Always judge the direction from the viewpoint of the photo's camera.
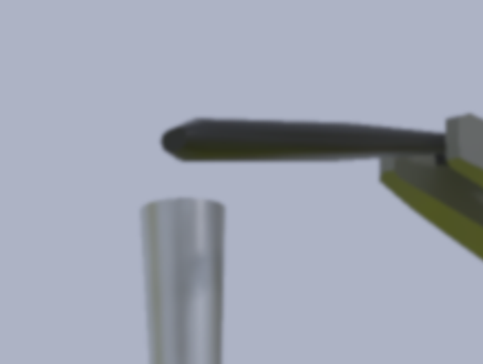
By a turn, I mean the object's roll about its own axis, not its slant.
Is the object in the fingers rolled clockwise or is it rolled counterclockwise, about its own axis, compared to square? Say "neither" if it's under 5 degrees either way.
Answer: counterclockwise
